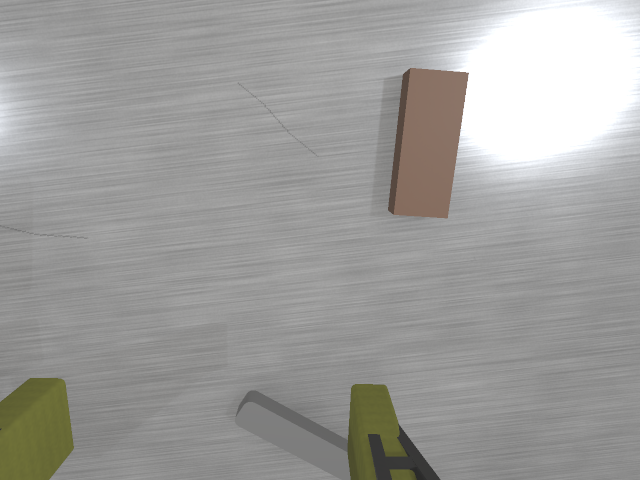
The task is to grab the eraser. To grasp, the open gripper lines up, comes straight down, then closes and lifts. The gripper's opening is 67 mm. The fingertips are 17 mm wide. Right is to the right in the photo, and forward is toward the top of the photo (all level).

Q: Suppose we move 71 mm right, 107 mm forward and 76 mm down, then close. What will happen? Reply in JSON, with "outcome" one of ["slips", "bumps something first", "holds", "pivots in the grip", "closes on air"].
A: {"outcome": "closes on air"}

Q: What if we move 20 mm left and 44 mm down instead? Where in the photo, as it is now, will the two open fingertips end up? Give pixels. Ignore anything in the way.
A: (89, 331) and (280, 335)
